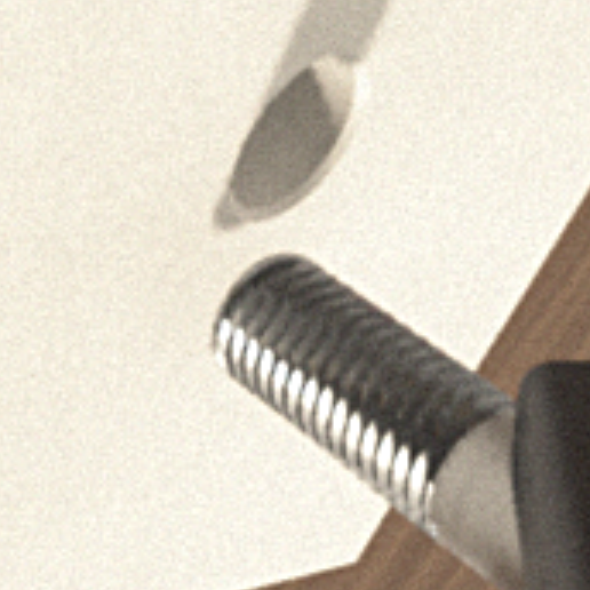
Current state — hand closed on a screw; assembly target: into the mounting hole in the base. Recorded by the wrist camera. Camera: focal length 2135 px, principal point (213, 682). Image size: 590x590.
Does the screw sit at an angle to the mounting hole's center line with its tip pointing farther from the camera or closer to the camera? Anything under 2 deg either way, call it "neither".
farther
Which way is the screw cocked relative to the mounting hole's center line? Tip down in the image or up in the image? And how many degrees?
3 deg down
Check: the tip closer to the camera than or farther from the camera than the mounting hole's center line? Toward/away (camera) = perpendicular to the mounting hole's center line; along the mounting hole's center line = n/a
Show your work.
Tip at (266, 315), mounting hole at (300, 139)
Gap along the axis ≈ 3.9 mm
Pushed straight in, it lands at (217, 274)
Its miss has a component of 17.0 px farther from the camera
Scale that way ≈ 8.49 px/mm
Offset = 17.0 / 8.49 = 2.0 mm
Answer: farther
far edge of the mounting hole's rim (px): (329, 167)
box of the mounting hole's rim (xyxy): [236, 61, 362, 214]
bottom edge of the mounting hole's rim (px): (245, 210)
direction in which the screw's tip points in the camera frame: [-0.57, -0.54, 0.62]
